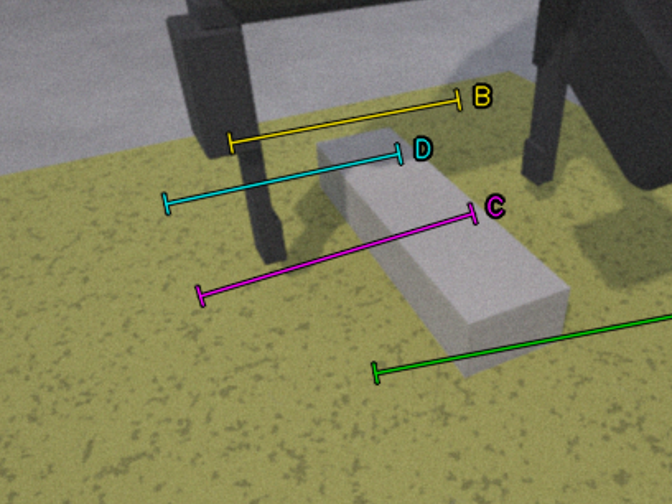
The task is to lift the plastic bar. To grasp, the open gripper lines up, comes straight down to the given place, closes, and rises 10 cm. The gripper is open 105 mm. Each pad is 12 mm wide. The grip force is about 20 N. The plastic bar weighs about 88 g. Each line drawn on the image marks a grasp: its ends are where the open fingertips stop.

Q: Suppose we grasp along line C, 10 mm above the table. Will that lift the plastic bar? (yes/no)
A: yes
